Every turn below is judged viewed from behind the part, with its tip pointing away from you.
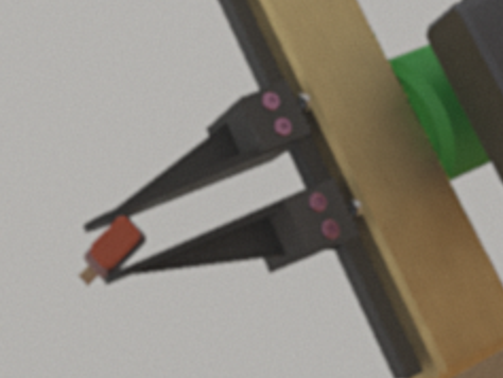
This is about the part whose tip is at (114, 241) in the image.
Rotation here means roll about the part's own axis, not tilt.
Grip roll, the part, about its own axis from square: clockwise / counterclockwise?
clockwise
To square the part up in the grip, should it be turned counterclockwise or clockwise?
counterclockwise
